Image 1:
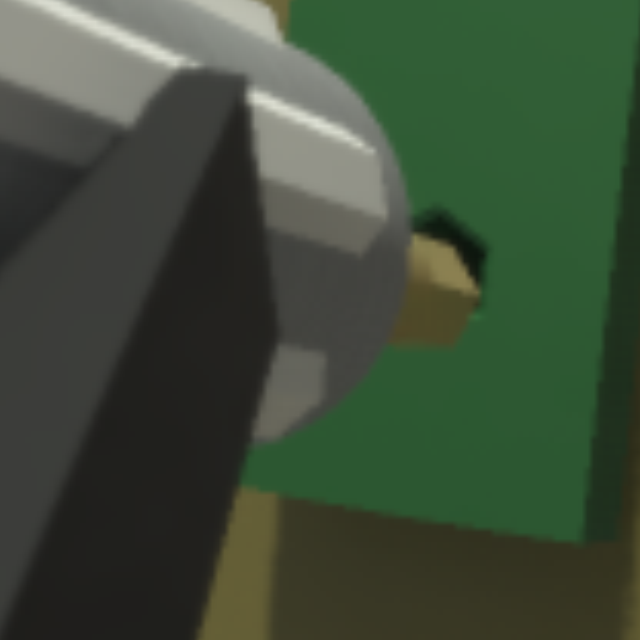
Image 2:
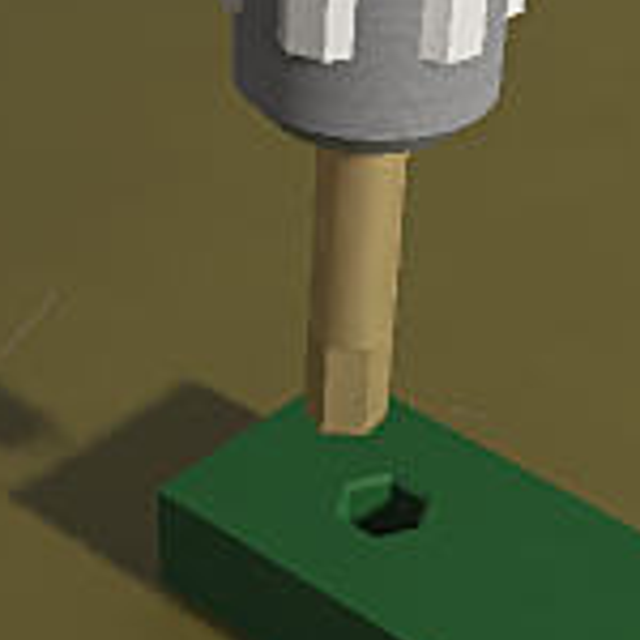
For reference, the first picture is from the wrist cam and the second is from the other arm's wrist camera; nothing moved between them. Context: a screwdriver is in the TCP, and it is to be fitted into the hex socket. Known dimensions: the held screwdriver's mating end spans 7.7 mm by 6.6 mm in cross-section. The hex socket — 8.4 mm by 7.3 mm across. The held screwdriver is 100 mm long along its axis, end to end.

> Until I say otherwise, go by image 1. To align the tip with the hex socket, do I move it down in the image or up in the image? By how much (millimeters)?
1.7 mm up
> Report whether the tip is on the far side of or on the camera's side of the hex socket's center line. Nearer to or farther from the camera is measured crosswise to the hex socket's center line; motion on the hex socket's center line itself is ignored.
Camera's side
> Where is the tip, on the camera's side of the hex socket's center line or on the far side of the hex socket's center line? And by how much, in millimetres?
3.8 mm to the camera's side
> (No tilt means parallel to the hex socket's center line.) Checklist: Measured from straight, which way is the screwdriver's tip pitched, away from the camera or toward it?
The tip is pitched 2° toward the camera.
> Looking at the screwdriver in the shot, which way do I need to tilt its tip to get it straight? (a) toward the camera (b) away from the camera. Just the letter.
b
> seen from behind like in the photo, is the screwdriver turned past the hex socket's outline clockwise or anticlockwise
clockwise
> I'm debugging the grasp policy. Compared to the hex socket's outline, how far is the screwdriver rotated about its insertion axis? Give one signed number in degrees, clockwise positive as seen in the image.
21°
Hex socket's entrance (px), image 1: (431, 272)
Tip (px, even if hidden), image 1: (428, 297)
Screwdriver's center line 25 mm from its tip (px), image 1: (285, 259)
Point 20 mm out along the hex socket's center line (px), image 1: (342, 242)
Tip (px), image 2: (344, 416)
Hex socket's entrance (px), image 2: (384, 504)
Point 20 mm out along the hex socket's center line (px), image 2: (391, 336)
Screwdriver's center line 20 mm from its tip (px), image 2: (356, 231)
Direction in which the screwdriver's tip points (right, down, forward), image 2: [-0.10, 0.85, 0.51]
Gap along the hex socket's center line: 11.6 mm
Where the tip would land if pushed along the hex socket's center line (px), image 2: (341, 512)
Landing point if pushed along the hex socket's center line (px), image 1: (474, 311)
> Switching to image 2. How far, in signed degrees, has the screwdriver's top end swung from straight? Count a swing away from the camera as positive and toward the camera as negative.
+2°
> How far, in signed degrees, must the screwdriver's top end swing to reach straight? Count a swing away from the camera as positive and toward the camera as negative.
-2°
